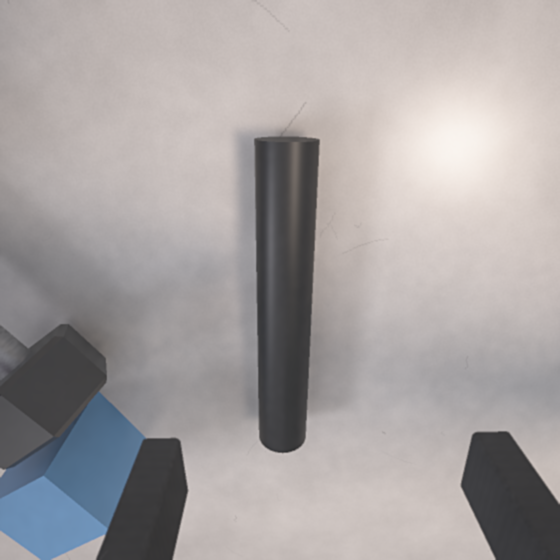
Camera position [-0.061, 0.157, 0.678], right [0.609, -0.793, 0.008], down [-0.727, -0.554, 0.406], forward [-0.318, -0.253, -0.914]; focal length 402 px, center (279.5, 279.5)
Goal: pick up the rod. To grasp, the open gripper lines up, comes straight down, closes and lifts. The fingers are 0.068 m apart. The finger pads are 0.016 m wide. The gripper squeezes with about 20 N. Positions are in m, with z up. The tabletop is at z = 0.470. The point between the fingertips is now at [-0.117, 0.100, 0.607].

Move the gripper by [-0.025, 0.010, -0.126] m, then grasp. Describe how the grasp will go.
It's held firmly, and lifts cleanly.
